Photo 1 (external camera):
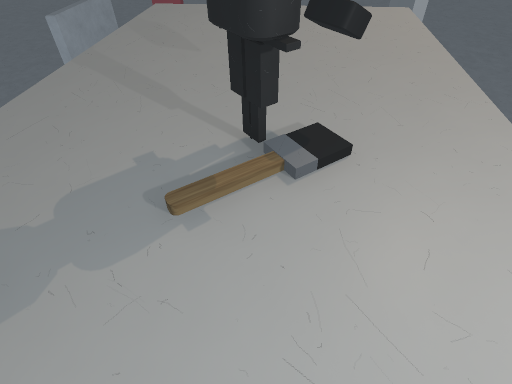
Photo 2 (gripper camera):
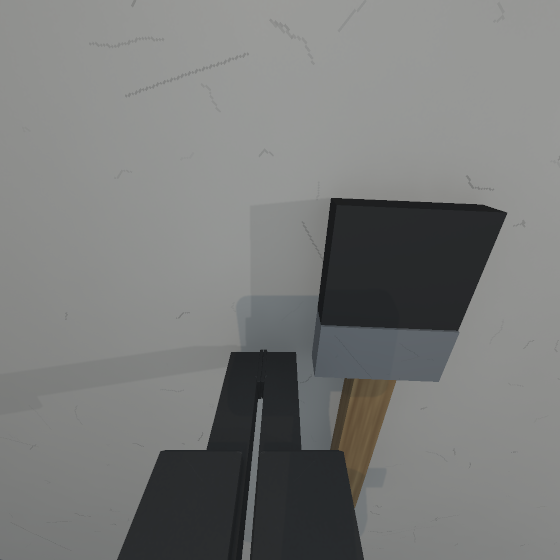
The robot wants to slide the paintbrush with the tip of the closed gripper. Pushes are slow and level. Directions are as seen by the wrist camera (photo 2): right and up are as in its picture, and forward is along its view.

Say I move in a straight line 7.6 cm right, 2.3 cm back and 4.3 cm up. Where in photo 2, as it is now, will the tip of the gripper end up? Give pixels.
[475, 254]

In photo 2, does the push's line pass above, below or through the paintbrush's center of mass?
Above it

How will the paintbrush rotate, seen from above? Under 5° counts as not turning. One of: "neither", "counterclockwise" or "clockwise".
clockwise

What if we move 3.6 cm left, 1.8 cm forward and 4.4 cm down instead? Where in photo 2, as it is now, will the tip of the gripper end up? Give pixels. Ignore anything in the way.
[195, 433]

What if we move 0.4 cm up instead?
[264, 348]

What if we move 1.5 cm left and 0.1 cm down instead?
[230, 360]
